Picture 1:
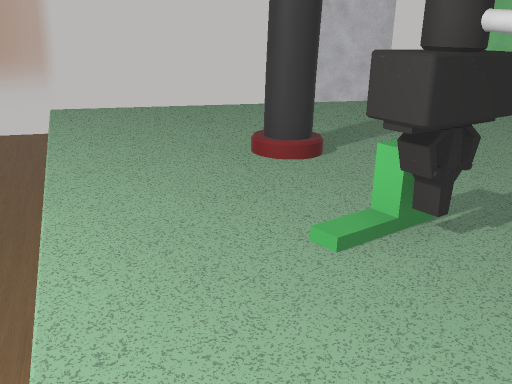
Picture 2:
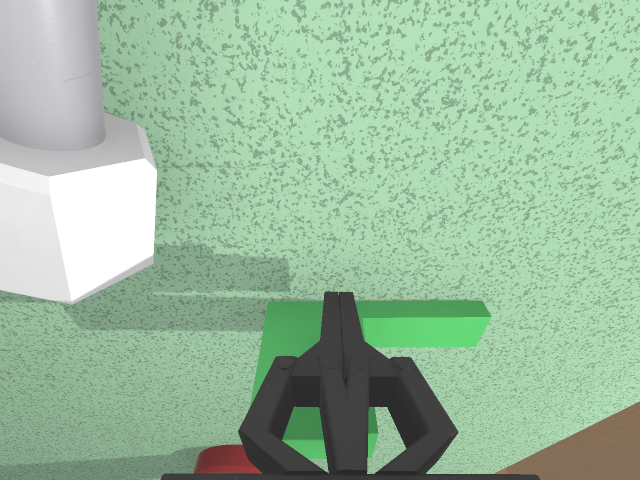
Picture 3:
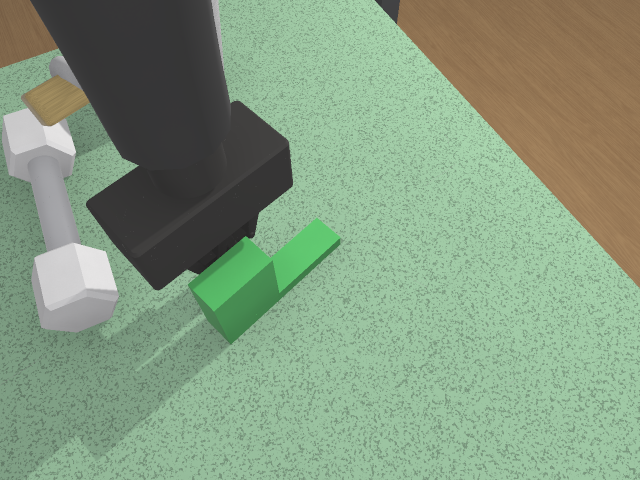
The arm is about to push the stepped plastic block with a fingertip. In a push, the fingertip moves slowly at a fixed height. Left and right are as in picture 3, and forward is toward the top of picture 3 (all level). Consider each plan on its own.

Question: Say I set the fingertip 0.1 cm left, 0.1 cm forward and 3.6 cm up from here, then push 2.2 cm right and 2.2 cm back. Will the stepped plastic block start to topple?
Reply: Yes

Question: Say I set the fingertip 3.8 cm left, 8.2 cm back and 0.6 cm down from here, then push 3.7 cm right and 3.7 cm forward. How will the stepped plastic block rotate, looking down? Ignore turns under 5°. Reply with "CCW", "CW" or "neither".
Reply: neither

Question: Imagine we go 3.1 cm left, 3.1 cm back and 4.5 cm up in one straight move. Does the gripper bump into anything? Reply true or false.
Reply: false

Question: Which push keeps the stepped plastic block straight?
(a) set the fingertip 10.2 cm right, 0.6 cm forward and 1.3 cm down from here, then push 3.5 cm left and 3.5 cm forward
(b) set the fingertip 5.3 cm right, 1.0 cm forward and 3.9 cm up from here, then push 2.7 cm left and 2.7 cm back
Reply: (b)

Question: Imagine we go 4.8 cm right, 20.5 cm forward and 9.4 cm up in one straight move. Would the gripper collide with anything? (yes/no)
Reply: no
